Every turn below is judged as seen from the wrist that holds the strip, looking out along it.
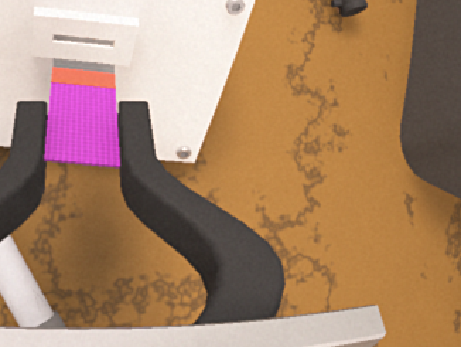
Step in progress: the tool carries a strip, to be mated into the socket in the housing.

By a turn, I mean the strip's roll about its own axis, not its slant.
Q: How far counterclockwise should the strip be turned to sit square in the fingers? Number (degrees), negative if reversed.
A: +7
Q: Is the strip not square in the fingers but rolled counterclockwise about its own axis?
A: no
